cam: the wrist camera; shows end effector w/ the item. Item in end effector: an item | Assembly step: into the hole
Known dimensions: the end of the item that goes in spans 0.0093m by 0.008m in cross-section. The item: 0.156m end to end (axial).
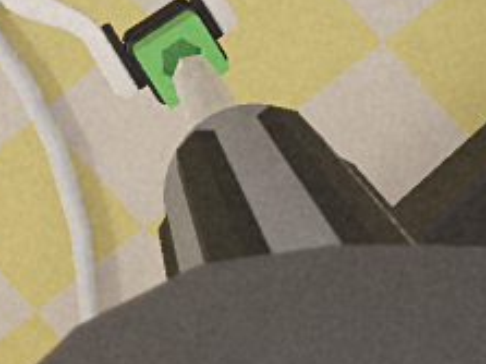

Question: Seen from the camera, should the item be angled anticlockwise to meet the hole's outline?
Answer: Yes

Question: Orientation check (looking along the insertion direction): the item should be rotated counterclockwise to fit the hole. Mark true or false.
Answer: True

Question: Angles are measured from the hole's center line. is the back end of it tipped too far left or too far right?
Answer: left

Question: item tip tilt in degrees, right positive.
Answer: 1.6
